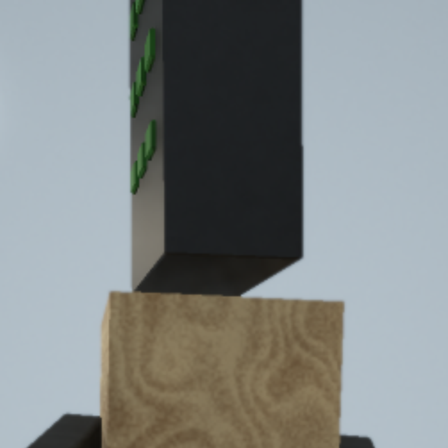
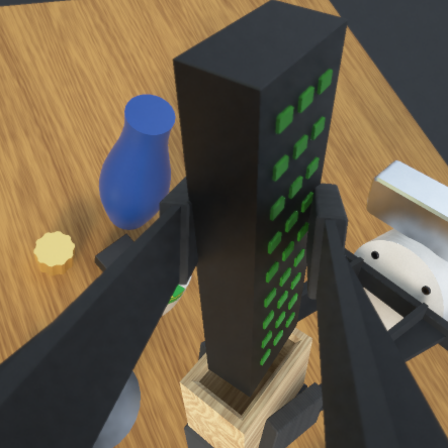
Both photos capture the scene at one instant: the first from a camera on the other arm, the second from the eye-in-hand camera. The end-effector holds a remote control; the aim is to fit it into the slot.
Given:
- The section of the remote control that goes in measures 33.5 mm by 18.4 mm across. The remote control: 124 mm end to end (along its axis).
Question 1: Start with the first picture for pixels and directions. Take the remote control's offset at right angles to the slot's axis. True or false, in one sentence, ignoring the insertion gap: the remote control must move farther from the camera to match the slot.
True, it must move farther from the camera.
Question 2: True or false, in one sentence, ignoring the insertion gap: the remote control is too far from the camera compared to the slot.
False, it is not too far from the camera.
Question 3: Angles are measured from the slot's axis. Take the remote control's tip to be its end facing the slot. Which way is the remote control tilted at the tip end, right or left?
Right
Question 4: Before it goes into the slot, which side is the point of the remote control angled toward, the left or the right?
It's angled toward the right.
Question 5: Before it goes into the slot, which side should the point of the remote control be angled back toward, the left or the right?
It should be angled back toward the left.
